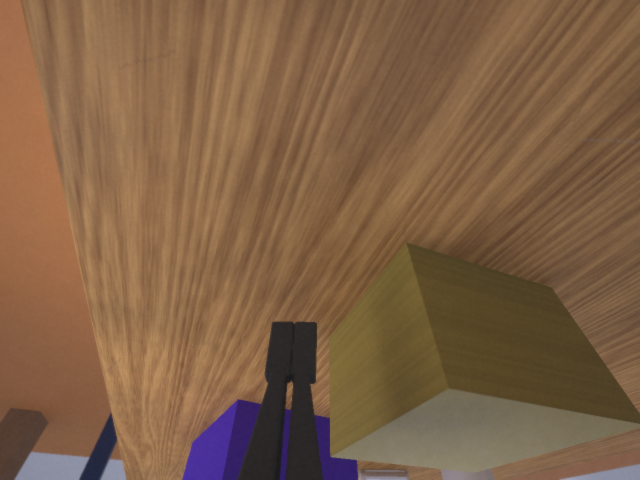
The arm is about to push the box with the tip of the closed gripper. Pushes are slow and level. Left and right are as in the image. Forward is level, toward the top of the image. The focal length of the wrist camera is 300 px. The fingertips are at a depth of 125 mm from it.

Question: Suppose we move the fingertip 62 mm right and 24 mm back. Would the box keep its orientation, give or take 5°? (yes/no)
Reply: yes

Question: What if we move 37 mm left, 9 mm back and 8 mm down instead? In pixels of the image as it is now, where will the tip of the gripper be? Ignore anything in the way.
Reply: (217, 320)

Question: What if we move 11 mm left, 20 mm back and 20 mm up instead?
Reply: (267, 394)

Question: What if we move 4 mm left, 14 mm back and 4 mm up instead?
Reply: (287, 352)

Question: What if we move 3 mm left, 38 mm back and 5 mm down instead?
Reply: (294, 357)
